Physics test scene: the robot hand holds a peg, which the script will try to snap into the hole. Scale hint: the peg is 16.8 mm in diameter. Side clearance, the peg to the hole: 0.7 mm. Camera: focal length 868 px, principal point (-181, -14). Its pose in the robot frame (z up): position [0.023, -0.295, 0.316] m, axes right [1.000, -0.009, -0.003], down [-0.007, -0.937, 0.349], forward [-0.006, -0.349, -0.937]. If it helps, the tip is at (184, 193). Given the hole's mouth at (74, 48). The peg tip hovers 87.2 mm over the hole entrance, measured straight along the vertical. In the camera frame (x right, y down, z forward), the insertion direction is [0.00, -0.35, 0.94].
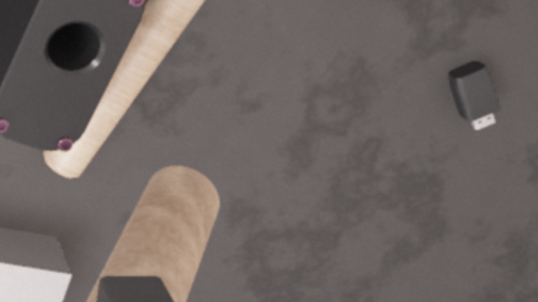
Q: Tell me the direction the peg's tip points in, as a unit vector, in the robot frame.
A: [0.53, -0.04, -0.84]
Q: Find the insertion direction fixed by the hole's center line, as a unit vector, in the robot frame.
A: [0.00, 0.00, -1.00]
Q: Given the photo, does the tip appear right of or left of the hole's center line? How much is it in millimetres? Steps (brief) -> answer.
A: Tip at (184, 193), hole at (74, 48)
Gap along the axis ≈ 87.2 mm
Pushed straight in, it lands at (85, 48)
Its miss has a component of 10.3 px right
Scale that way ≈ 2.91 px/mm
Offset = 10.3 / 2.91 = 3.5 mm
=> Right, 3.5 mm
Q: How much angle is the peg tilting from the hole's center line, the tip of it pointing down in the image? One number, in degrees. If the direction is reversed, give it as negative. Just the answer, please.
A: 2
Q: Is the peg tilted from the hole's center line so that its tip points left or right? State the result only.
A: Right
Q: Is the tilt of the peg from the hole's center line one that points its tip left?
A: No
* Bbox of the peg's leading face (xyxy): [157, 170, 211, 216]
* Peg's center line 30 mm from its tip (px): (157, 254)
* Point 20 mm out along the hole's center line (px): (91, 74)
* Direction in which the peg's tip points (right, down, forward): [0.54, -0.26, 0.80]
